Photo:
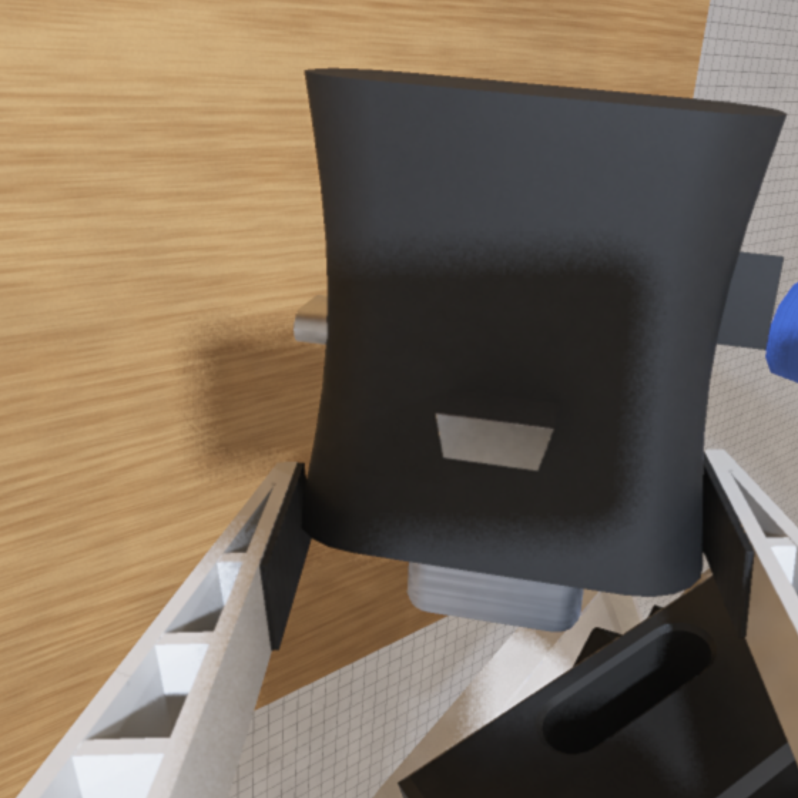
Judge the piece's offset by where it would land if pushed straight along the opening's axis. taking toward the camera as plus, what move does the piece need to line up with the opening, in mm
+13.4 mm
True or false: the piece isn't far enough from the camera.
False
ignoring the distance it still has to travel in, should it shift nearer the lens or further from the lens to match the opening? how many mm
nearer the lens, 13.4 mm
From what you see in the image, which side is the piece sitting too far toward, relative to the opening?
The left
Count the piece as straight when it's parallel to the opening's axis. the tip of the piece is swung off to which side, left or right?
left
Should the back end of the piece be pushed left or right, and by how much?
Left, 17°
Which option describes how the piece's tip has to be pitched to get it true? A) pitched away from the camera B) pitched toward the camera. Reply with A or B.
A
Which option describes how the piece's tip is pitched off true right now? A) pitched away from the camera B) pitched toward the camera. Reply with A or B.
B
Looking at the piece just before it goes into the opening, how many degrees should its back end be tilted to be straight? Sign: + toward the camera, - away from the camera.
+8°
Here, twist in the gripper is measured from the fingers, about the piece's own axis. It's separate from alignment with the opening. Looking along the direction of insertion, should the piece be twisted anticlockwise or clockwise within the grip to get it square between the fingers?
anticlockwise
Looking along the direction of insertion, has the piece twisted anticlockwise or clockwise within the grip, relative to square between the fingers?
clockwise
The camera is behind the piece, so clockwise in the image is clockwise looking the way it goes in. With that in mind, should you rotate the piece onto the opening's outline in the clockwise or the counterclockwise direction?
Rotate it in the counterclockwise direction.
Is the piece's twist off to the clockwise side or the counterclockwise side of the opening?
clockwise
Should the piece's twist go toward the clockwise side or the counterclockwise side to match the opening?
counterclockwise
